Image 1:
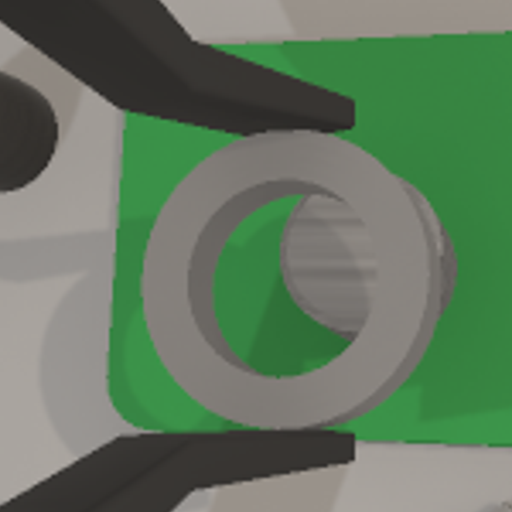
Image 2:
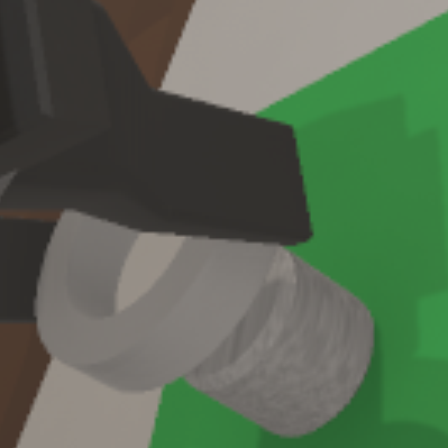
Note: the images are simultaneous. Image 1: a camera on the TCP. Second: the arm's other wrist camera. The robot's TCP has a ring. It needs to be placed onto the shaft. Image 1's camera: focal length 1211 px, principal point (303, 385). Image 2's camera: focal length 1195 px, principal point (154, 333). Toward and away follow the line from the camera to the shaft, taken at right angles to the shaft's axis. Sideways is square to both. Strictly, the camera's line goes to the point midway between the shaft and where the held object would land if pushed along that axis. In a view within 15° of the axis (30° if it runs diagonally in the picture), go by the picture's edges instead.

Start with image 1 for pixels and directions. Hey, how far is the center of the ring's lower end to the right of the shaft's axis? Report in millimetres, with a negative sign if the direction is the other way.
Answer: -4.2
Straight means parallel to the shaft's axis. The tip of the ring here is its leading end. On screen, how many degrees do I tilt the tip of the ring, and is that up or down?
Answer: 2°, down
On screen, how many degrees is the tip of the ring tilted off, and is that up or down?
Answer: 2°, up
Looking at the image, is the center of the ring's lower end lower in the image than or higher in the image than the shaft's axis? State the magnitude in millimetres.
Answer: lower, 8.9 mm
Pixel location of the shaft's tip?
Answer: (357, 247)
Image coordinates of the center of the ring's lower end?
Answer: (300, 288)
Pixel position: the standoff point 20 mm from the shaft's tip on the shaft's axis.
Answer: (325, 215)
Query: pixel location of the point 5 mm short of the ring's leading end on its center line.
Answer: (289, 282)
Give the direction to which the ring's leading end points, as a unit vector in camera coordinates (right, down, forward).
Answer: [0.29, 0.06, 0.95]
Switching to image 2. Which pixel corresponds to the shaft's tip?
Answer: (226, 309)
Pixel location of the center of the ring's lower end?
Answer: (179, 260)
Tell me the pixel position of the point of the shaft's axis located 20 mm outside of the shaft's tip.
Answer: (124, 245)
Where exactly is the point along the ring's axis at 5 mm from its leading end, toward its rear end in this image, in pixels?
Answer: (152, 243)
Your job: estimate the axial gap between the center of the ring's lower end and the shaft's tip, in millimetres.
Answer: 16.5 mm
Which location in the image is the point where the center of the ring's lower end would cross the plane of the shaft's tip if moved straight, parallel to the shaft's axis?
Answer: (265, 316)
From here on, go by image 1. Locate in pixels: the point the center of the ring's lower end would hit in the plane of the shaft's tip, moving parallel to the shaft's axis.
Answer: (329, 308)
